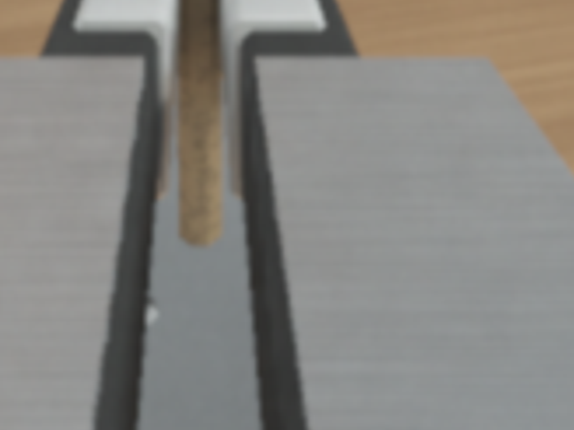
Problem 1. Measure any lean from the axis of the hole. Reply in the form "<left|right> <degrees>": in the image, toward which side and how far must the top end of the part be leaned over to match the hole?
left 4
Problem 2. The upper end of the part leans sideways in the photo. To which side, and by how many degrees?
Right, 4°
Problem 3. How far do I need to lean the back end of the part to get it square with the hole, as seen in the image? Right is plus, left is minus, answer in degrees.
-4°
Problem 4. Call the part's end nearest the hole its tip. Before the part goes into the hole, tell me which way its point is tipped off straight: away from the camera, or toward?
Toward
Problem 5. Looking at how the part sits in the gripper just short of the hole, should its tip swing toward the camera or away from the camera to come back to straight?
Its tip should swing 4° away from the camera.
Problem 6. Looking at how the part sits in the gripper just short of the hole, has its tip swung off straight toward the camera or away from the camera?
Its tip has swung 4° toward the camera.
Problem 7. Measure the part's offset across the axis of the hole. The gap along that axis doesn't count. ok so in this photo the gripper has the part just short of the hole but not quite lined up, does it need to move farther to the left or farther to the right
farther to the left
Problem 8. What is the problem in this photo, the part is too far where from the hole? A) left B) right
B
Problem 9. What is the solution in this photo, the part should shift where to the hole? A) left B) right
A
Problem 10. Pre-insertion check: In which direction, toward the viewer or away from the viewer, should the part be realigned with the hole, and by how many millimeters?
Toward the viewer, 2.8 mm
